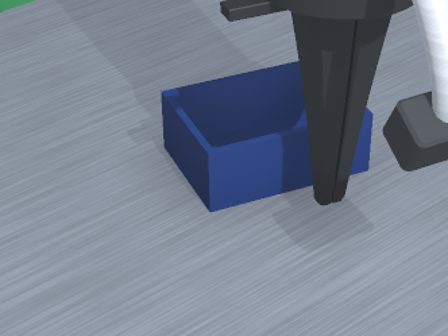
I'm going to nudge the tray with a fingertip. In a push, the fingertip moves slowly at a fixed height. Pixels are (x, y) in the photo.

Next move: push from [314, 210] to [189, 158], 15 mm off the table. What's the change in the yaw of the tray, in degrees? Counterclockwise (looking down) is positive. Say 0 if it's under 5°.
-33
